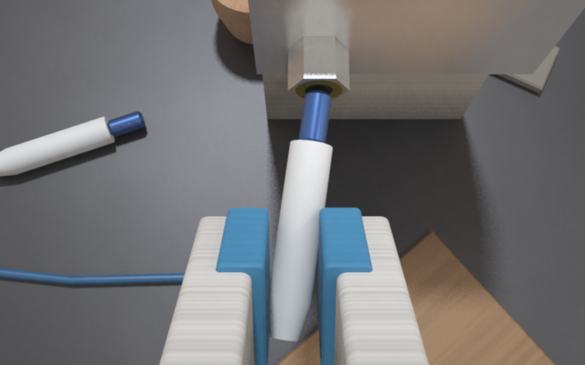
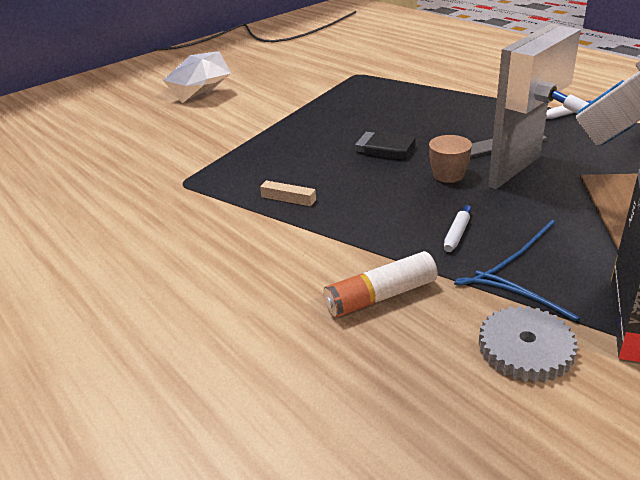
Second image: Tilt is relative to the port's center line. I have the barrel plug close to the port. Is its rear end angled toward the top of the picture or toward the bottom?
Bottom
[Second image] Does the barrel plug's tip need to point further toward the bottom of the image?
Yes
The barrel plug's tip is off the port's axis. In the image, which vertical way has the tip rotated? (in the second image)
Up
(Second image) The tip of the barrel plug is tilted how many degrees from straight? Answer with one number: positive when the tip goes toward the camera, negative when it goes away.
-4°
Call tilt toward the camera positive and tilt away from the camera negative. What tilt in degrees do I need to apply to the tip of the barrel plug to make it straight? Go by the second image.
+4°
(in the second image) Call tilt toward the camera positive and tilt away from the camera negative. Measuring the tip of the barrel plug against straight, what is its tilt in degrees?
-4°
